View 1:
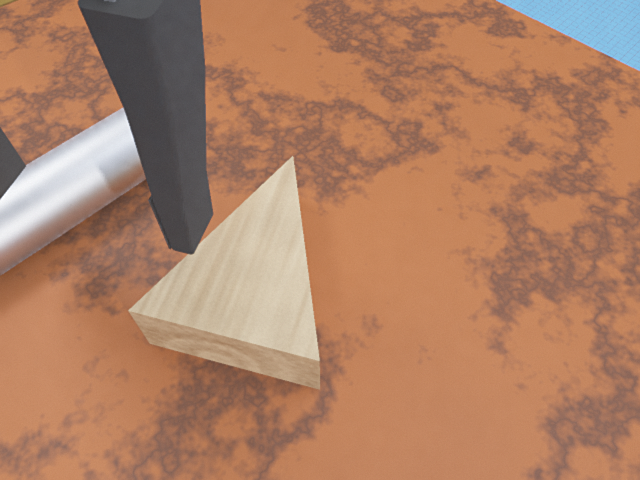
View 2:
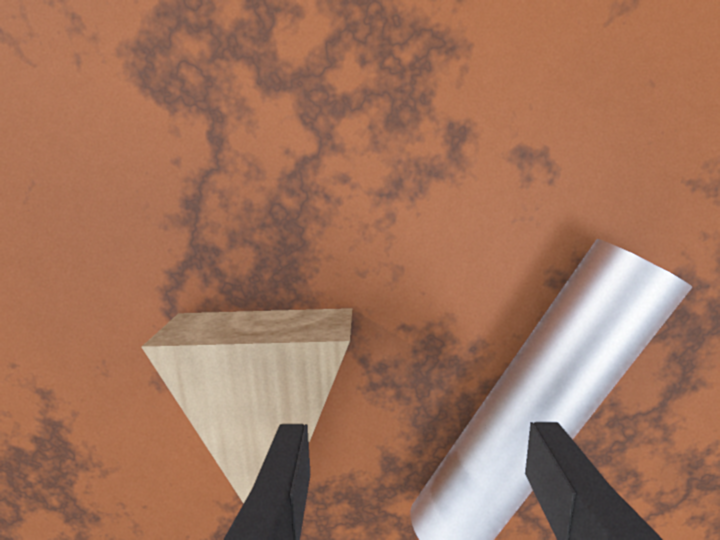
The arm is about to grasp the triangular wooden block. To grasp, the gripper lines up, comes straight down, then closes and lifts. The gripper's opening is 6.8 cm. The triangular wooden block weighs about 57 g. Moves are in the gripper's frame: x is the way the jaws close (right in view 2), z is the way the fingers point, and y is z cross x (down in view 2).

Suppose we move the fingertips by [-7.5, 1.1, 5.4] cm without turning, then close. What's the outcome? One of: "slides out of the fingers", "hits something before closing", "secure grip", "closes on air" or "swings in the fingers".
hits something before closing

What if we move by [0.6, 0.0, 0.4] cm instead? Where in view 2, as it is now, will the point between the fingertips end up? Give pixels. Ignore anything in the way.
[435, 441]

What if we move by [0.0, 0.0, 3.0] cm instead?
[408, 394]

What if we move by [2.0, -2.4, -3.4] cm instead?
[528, 460]

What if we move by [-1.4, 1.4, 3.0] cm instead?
[372, 427]

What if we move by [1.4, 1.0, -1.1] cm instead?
[468, 502]

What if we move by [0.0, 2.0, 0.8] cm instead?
[413, 481]

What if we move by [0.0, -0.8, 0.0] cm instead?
[418, 426]
